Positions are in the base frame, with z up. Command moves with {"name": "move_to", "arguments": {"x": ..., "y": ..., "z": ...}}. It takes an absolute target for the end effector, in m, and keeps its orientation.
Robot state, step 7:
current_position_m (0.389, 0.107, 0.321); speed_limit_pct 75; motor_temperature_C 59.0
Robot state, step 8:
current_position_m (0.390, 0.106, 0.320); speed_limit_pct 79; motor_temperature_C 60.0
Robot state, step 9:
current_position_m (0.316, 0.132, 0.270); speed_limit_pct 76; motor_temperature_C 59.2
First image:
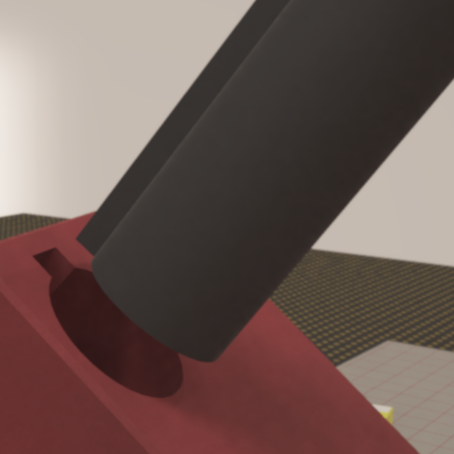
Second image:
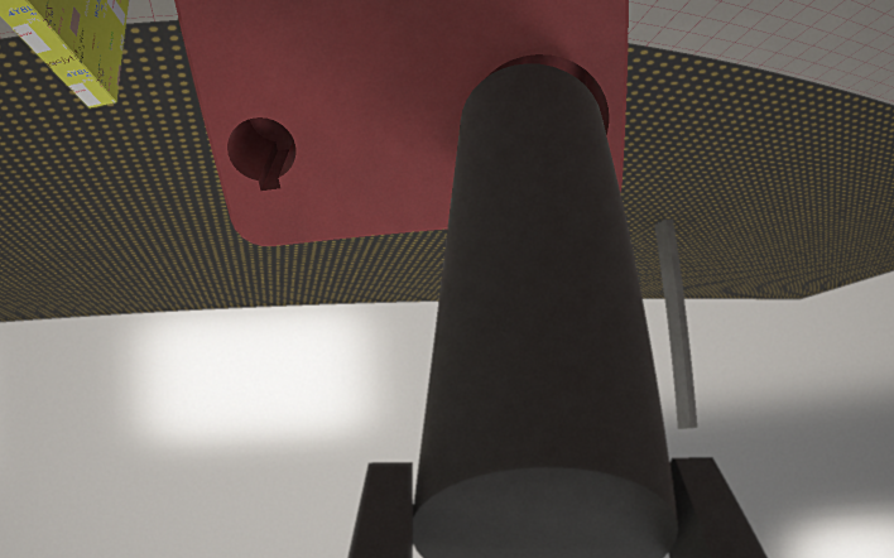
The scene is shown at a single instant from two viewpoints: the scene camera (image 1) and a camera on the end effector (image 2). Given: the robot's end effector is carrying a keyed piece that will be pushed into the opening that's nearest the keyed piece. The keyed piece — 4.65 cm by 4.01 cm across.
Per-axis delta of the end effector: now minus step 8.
(-0.074, 0.026, -0.050)
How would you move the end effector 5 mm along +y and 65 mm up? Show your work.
Now at (0.316, 0.132, 0.270)
Move by (0.000, 0.005, 0.065)
x: 0.316 + 0.000 = 0.316
y: 0.132 + 0.005 = 0.137
z: 0.270 + 0.065 = 0.335
Final answer: {"name": "move_to", "arguments": {"x": 0.316, "y": 0.137, "z": 0.335}}
